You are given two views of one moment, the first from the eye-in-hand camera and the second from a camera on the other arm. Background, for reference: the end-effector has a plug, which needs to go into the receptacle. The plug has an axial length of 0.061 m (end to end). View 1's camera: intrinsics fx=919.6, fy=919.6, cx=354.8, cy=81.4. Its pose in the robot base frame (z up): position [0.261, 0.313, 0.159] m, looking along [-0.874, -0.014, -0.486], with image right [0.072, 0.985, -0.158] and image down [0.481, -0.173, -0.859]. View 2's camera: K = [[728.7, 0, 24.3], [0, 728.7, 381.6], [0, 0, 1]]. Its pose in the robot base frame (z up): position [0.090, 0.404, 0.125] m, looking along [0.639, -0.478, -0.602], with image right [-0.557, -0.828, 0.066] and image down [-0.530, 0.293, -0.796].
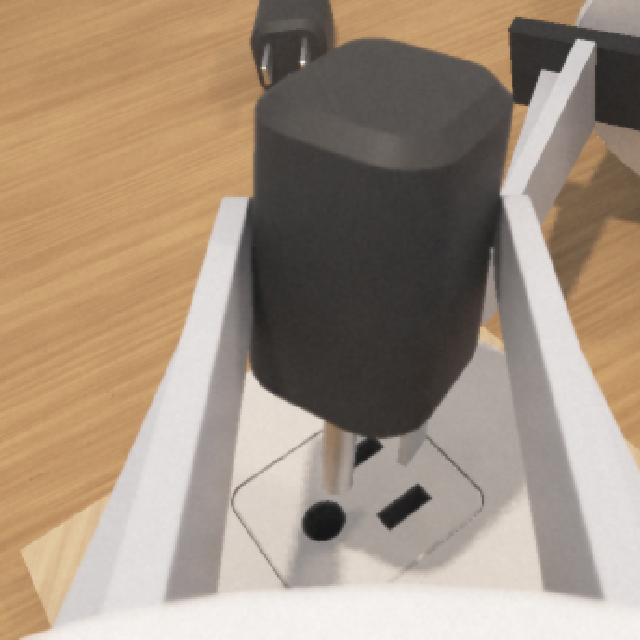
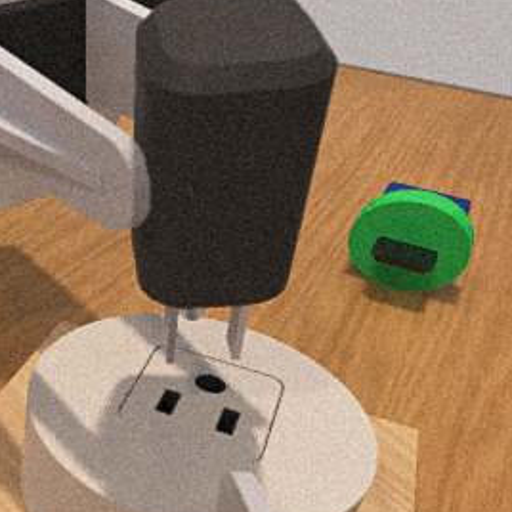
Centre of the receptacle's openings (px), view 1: (354, 498)
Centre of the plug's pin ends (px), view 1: (356, 456)
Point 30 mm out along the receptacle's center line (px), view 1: (321, 364)
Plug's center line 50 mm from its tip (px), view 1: (382, 160)
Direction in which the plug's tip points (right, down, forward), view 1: [-0.06, 0.91, 0.42]
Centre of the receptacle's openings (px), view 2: (203, 398)
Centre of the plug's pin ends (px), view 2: (196, 334)
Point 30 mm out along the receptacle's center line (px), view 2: (238, 273)
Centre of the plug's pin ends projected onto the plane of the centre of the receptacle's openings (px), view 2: (182, 390)
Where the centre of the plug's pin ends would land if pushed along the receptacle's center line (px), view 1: (371, 519)
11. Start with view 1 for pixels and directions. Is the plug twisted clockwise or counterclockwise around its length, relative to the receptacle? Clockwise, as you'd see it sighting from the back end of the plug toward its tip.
Counterclockwise
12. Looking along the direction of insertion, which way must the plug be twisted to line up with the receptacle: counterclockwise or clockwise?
clockwise
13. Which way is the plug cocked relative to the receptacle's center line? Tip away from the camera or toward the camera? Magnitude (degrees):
Toward, 2°
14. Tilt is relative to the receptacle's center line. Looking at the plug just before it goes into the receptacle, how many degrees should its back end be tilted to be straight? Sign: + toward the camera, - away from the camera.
+2°
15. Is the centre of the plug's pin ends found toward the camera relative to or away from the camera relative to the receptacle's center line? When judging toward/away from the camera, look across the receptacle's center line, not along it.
Toward
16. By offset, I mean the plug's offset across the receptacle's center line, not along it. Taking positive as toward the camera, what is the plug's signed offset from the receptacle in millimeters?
+4.5 mm
